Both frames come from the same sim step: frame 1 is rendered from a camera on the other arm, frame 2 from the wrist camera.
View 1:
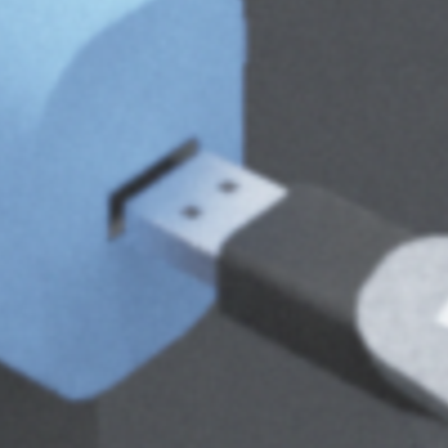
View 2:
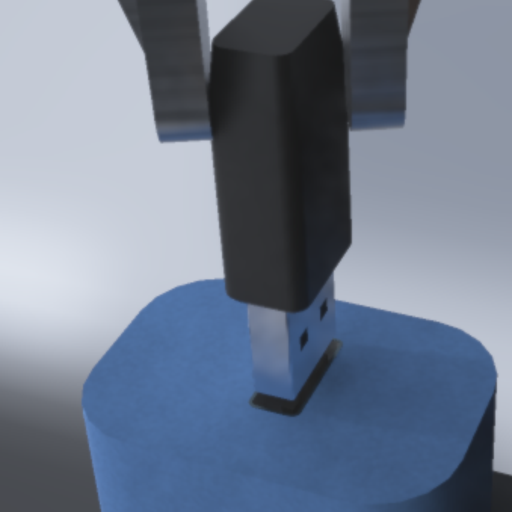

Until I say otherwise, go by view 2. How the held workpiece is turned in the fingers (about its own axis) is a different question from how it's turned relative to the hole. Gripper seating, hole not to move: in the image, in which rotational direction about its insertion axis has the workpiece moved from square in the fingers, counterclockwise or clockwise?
Clockwise
